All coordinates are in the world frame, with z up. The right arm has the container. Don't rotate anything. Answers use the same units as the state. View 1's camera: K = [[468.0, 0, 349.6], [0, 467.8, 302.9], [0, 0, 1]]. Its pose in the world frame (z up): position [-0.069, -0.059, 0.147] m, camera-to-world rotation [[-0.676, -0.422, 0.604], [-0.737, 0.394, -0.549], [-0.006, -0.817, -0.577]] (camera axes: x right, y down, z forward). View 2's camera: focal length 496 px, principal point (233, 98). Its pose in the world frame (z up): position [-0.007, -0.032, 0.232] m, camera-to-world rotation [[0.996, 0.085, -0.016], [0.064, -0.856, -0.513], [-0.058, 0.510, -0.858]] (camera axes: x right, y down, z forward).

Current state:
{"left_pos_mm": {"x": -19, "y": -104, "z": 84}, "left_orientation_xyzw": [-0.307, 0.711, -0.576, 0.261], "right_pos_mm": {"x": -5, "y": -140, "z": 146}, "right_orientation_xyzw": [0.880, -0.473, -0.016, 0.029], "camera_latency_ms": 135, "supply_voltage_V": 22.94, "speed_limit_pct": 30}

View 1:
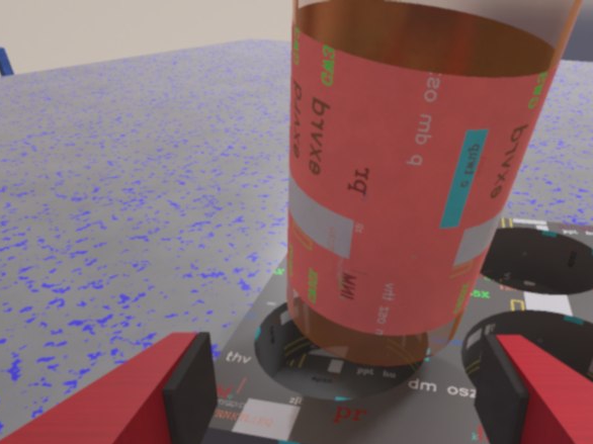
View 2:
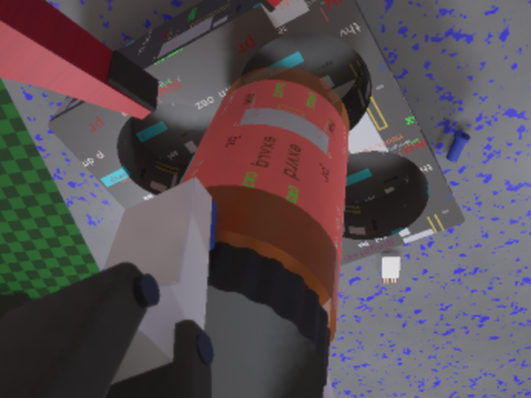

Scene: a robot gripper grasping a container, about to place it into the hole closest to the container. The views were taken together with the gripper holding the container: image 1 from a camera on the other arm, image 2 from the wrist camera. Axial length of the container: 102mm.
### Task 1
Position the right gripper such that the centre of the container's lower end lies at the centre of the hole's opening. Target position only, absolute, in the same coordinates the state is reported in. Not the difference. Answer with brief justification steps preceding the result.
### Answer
Now at {"x": -5, "y": -140, "z": 146}
Move by {"x": 9, "y": 5, "z": -15}
x: -5 + 9 = 4
y: -140 + 5 = -135
z: 146 - 15 = 131
=> {"x": 4, "y": -135, "z": 131}
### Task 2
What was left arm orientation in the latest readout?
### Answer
[-0.307, 0.711, -0.576, 0.261]
